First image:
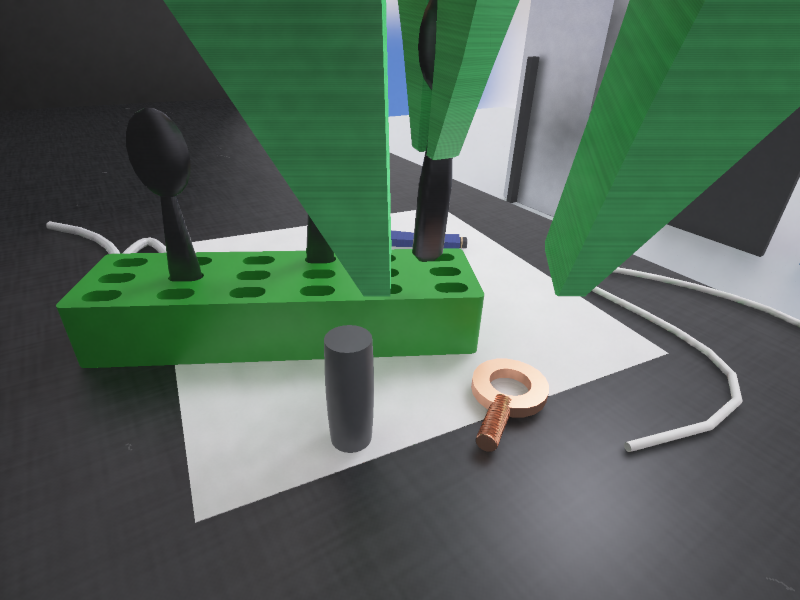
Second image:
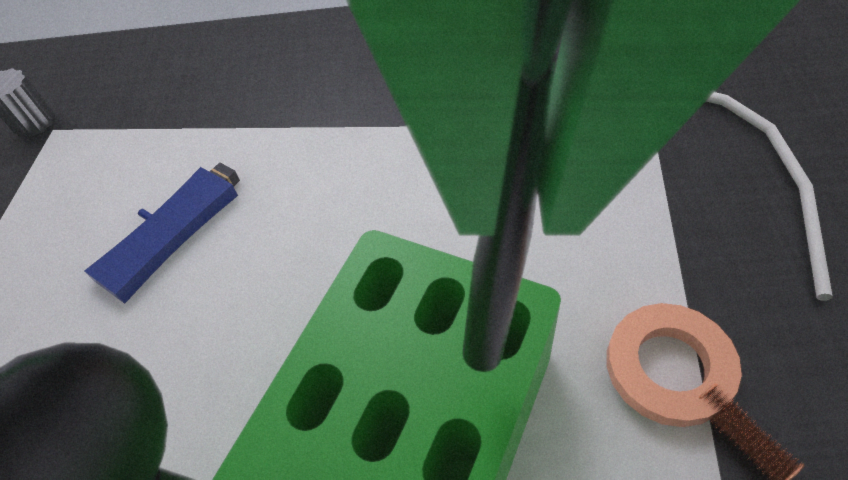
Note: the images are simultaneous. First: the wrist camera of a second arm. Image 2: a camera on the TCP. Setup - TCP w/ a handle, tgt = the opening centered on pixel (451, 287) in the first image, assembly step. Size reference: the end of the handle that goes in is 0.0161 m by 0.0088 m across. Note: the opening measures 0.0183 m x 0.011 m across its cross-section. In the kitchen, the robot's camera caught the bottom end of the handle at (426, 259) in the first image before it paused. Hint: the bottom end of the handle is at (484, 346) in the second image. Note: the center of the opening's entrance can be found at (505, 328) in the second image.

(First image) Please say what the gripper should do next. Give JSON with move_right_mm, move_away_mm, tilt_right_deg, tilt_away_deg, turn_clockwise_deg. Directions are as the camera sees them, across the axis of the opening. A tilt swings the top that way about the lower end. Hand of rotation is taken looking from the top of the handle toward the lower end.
{"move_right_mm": 14.1, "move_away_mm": 2.9, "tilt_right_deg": -3, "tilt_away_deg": 4, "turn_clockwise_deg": 8}

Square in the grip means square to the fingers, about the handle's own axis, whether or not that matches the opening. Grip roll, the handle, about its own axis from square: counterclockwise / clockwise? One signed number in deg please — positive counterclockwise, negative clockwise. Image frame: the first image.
-16
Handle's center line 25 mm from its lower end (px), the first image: (431, 214)
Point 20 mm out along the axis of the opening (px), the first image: (454, 253)
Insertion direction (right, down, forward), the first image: [-0.03, 0.86, 0.51]
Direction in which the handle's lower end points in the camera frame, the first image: [-0.07, 0.82, 0.57]
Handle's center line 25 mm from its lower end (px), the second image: (494, 290)
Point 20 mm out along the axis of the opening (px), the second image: (506, 289)
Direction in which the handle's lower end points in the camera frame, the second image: [0.00, 0.58, 0.82]
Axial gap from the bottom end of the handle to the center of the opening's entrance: 17.2 mm
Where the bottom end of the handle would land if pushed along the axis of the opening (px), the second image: (485, 376)
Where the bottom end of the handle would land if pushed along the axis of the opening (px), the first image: (424, 288)
